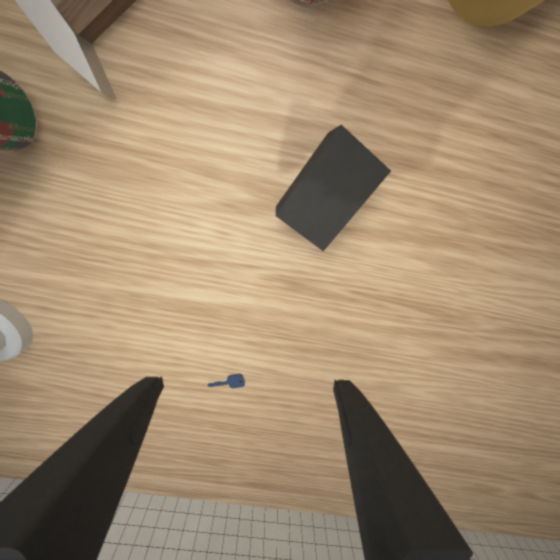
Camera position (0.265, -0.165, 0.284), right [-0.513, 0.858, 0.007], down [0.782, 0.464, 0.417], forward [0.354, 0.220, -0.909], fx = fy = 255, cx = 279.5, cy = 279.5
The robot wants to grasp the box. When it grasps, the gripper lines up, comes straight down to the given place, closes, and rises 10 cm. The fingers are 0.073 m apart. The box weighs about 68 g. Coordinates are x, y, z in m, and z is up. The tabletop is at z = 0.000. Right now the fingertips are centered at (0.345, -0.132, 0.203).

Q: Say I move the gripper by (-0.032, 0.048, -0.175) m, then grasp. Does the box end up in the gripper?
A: No

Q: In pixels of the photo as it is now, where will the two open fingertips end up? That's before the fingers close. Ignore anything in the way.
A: (286, 249) and (355, 251)

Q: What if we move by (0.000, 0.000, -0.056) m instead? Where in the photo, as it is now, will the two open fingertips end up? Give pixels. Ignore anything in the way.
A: (200, 311) and (315, 314)

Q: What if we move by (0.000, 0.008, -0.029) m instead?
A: (200, 345) and (335, 348)

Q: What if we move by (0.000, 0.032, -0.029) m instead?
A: (238, 362) and (368, 364)

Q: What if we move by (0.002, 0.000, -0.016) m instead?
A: (175, 358) and (324, 361)
